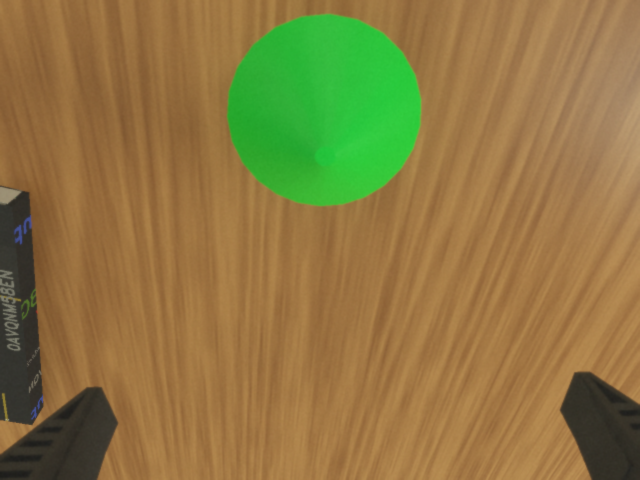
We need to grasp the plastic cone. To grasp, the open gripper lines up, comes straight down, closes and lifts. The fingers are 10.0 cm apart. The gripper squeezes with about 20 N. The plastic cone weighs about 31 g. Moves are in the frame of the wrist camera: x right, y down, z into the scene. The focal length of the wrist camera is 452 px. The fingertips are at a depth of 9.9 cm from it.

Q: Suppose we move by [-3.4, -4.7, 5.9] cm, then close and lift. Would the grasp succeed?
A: No.
